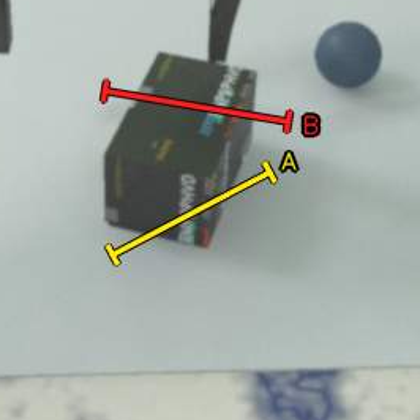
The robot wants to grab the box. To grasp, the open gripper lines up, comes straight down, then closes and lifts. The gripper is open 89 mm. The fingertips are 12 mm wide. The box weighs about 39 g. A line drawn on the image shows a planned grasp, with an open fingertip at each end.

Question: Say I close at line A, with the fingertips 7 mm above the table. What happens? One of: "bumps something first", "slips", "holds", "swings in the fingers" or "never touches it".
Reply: slips
